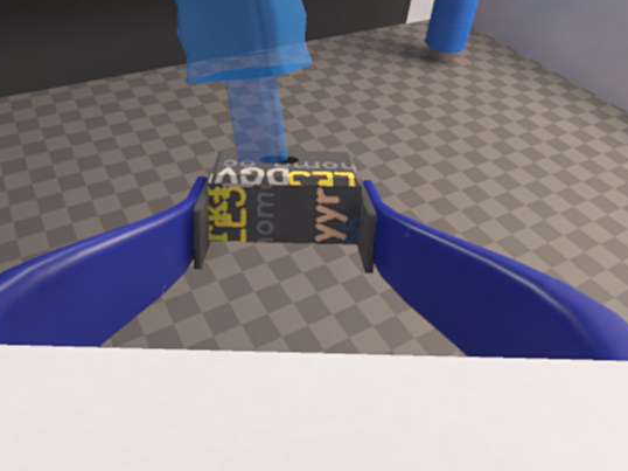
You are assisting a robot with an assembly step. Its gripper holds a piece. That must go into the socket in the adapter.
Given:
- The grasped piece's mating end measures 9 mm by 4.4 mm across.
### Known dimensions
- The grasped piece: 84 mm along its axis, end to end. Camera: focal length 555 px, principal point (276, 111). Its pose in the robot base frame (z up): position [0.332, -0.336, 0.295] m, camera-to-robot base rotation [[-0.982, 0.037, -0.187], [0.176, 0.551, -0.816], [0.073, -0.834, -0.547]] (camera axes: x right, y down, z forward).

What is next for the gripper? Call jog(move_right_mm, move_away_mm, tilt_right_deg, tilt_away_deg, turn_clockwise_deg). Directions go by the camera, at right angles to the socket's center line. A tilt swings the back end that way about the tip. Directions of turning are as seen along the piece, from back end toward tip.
jog(3.4, 47.7, 9, -5, -26)

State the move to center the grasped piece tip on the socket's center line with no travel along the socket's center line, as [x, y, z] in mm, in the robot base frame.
[-12.3, -44.0, -14.0]

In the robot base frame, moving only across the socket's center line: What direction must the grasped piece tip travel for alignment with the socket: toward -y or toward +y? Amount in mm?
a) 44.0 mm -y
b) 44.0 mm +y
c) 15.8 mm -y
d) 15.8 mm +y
a

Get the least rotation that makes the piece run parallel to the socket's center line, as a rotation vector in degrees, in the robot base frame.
[-7, -7, -2]

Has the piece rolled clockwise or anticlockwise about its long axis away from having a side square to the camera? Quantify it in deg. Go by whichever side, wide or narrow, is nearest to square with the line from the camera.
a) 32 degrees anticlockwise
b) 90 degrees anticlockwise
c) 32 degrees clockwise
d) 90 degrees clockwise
c

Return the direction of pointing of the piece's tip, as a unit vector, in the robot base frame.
[-0.14, 0.42, -0.90]
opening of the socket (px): (279, 159)
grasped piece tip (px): (262, 159)
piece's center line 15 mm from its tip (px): (249, 72)
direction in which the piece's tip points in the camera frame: [0.14, 0.97, 0.18]
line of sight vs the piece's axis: 75 degrees
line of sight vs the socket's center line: 69 degrees

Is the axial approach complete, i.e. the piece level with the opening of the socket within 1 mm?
no
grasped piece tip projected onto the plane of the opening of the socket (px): (261, 255)
